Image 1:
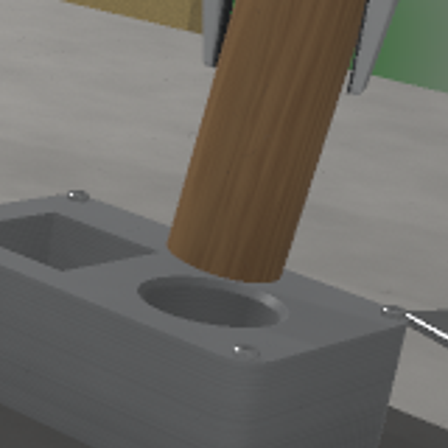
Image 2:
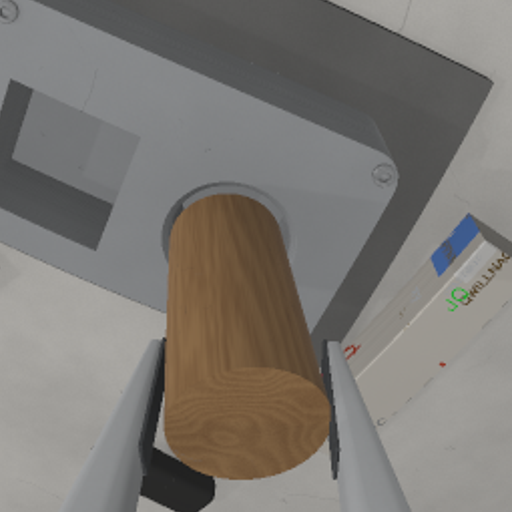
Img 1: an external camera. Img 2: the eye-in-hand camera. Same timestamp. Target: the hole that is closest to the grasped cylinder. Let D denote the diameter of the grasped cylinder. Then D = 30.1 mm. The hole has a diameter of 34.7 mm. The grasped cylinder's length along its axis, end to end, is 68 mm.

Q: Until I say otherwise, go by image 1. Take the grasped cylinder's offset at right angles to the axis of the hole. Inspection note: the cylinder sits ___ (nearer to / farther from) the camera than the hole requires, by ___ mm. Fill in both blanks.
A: Farther from, 5 mm
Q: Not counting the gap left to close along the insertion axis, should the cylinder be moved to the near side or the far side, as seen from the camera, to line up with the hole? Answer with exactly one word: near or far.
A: near
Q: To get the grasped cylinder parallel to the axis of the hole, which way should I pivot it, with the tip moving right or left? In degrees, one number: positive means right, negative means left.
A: 7
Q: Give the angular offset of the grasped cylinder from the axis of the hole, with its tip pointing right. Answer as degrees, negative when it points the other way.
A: -7
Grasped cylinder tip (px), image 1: (224, 258)
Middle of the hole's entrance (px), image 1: (213, 300)
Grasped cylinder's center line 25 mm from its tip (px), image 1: (253, 162)
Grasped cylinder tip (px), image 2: (225, 243)
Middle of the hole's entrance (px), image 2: (228, 243)
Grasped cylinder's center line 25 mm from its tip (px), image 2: (231, 296)
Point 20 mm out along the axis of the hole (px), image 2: (224, 281)
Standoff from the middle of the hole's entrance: 10 mm
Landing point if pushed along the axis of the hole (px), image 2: (227, 227)
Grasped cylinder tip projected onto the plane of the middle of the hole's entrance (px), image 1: (217, 295)
